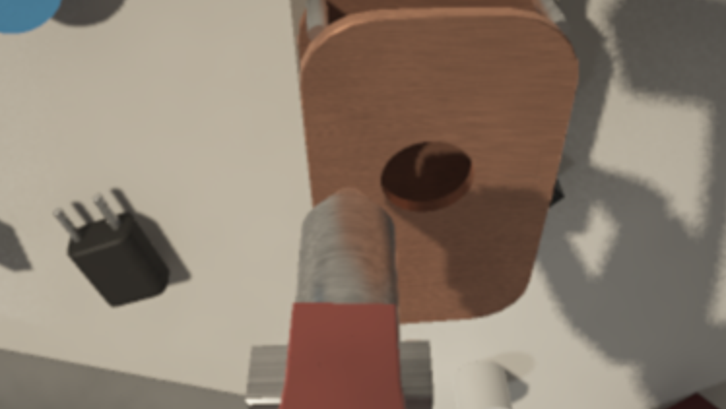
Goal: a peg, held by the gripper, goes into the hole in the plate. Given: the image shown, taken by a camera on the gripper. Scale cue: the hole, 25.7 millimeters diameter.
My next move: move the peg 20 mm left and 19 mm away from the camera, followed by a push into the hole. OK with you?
Not yet. That move goes the wrong way. Swing the peg's back end 3.9° right and 4.6° away from the camera, pivoting on its tip. Move the peg 20 mm right and 19 mm away from the camera. Then slide it straight in.
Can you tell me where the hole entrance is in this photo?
[427, 178]
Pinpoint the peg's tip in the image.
[348, 198]
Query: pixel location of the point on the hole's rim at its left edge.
[380, 185]
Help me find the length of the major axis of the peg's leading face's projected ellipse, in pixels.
28
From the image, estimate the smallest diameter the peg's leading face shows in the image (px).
21
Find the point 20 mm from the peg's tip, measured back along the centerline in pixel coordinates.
[347, 258]
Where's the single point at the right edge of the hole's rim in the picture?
[474, 171]
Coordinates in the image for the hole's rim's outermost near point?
[423, 141]
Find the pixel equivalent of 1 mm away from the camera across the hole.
2.7
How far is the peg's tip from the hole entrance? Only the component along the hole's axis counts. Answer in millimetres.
24 mm
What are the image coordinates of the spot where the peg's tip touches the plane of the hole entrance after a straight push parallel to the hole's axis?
[342, 135]
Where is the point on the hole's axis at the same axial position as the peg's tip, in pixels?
[441, 240]
